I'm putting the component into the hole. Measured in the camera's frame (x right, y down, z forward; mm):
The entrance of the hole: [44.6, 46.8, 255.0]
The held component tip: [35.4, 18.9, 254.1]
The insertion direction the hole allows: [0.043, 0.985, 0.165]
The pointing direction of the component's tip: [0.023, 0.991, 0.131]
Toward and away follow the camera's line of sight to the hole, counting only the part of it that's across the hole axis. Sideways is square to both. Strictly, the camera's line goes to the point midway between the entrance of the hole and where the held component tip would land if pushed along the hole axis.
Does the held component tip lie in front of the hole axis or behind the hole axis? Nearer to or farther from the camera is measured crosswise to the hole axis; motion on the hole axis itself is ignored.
behind
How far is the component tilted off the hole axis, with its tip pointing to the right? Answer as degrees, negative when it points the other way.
-1
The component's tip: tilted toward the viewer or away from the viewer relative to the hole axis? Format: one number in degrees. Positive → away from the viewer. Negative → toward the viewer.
-2
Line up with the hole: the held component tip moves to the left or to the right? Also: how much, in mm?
8 mm right
